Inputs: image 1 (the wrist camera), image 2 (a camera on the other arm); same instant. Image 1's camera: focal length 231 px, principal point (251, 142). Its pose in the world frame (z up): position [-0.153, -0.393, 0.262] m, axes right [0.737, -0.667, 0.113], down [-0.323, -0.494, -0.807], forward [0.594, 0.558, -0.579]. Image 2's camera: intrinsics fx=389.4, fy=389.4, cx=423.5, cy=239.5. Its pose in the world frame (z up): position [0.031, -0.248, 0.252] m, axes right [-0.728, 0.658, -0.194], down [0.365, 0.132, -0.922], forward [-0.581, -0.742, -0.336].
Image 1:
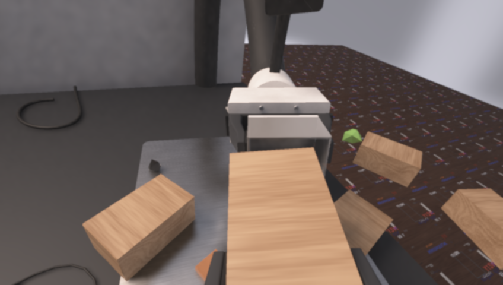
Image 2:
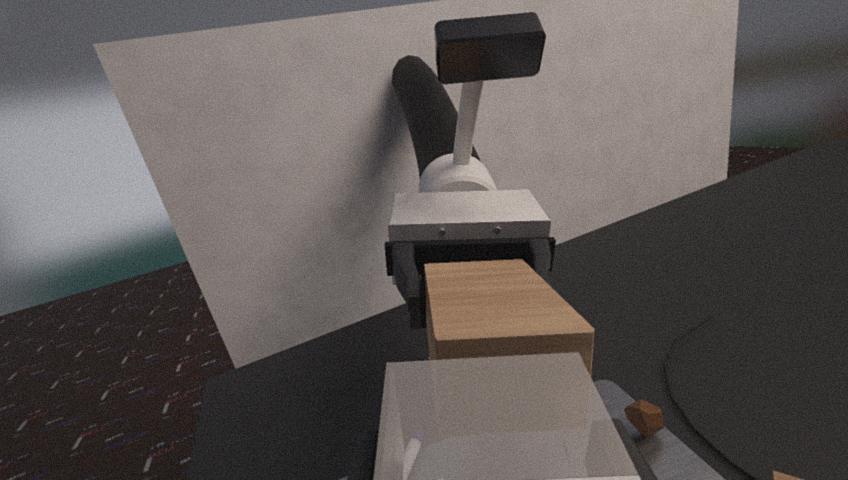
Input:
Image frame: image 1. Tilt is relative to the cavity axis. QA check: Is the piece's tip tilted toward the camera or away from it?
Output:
The tip is tilted 15° toward the camera.
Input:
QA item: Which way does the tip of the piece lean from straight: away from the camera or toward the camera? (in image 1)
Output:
The tip leans 15° toward the camera.
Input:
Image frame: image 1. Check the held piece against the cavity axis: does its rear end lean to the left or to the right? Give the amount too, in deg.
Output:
1° right
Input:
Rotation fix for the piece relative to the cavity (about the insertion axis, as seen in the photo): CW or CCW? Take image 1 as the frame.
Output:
CW
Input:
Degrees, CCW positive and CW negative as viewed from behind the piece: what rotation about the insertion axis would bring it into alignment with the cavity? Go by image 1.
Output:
-2°
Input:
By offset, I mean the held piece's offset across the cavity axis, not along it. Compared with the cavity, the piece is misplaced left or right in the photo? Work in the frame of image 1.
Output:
Left
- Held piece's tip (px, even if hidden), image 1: (271, 169)
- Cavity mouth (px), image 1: (287, 163)
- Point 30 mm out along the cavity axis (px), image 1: (293, 189)
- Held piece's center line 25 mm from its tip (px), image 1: (275, 199)
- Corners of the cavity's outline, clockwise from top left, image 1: (249, 138), (329, 138), (321, 185), (249, 185)
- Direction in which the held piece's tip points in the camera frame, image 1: [-0.05, -0.67, 0.74]
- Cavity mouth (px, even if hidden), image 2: (481, 405)
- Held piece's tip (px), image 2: (514, 385)
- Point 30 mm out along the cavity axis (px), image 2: (471, 341)
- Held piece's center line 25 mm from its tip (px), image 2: (498, 349)
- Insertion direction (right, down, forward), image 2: [0.00, 0.47, -0.88]
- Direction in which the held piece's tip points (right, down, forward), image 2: [0.04, 0.23, -0.97]
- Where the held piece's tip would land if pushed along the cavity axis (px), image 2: (519, 403)
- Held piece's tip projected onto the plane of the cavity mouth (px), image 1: (270, 163)
